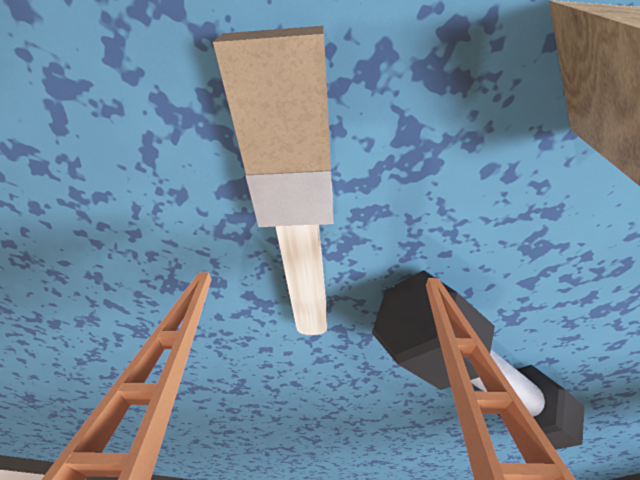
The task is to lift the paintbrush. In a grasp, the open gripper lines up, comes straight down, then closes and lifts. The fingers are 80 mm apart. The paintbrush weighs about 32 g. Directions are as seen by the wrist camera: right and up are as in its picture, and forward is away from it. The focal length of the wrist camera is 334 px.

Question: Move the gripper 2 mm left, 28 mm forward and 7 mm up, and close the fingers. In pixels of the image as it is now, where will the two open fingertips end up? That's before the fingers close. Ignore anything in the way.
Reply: (225, 254) and (402, 259)

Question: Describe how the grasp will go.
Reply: The fingers miss it, and close on air.
